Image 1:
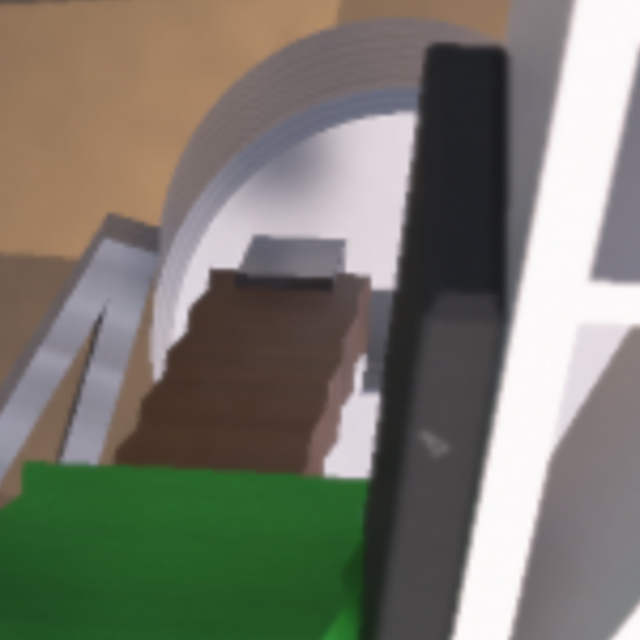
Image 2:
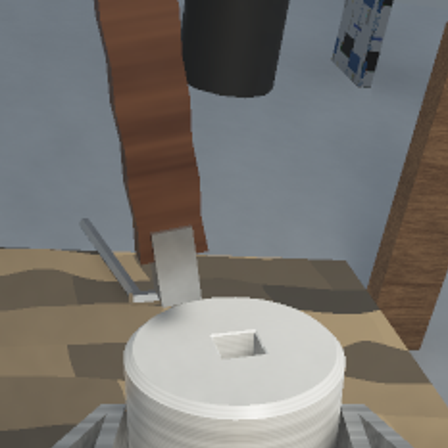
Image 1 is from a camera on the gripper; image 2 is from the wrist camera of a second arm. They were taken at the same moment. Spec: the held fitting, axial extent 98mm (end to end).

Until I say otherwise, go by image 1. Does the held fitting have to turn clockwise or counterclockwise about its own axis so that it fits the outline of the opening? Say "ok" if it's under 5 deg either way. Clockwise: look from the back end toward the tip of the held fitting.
ok

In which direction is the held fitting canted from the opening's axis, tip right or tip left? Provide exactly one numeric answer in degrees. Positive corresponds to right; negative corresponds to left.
6

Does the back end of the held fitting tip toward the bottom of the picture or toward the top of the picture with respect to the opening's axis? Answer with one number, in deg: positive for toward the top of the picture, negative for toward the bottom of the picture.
2

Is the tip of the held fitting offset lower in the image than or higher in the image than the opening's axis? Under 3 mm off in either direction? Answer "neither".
higher

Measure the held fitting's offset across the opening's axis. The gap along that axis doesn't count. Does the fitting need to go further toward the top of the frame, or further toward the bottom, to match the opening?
Further toward the bottom

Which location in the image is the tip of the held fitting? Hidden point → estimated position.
(299,283)

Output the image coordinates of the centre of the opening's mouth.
(417,342)

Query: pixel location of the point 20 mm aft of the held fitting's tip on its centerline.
(252,397)

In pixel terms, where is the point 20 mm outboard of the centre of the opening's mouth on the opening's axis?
(440,481)

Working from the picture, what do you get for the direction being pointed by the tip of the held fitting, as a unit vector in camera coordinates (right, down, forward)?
[0.15, -0.42, 0.89]

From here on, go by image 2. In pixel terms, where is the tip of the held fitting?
(177,295)

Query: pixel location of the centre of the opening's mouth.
(238,344)

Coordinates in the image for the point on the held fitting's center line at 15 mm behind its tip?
(156,150)

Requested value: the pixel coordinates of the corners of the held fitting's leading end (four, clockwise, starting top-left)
(154,291), (192,283), (201,300), (162,308)

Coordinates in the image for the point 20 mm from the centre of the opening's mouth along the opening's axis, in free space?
(244,152)

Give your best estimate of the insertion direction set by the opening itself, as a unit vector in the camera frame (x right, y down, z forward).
[-0.02, 0.82, 0.57]

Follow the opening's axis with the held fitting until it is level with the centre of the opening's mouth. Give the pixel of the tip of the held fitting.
(178,332)

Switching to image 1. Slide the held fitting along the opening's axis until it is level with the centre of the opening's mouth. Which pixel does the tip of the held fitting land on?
(297,257)
